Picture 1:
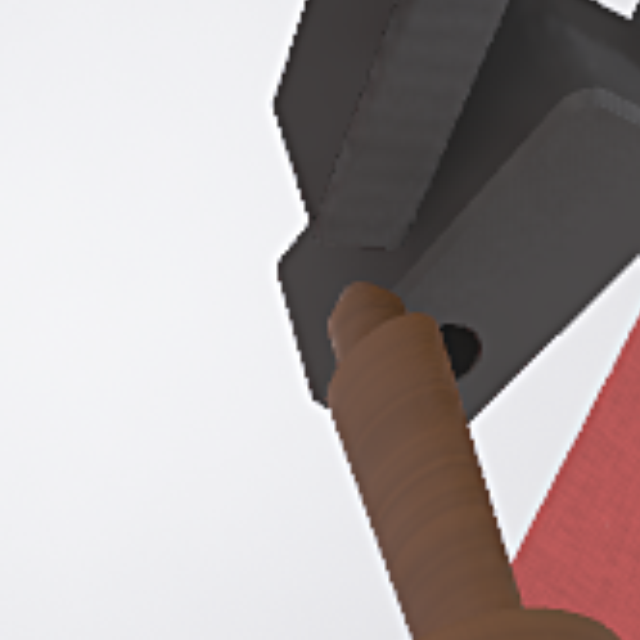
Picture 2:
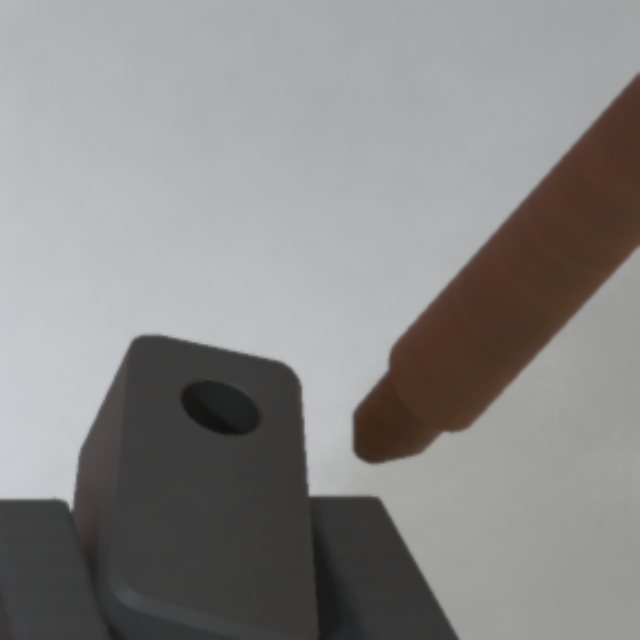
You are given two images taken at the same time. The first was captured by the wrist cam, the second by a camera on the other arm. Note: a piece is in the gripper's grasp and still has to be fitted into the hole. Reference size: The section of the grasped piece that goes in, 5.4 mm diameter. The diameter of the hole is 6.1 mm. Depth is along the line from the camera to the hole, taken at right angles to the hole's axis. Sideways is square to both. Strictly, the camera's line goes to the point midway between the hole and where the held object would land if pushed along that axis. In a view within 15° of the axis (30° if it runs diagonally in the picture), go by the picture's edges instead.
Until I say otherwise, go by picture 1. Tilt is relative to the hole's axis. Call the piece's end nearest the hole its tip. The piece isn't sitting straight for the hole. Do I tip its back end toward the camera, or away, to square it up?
Away

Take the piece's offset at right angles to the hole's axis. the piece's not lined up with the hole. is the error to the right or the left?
to the left

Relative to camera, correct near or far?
Far

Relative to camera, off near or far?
Near
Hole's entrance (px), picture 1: x=437, y=358
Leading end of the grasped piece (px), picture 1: x=358, y=295
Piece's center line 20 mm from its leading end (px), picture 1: x=419, y=479
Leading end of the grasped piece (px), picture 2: x=368, y=452
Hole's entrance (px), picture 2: x=221, y=405
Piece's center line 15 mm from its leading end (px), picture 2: x=492, y=316
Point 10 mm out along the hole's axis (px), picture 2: x=274, y=318
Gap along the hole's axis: 1.4 mm
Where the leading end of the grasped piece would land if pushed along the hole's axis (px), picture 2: x=358, y=463
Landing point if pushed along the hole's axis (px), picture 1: x=354, y=282
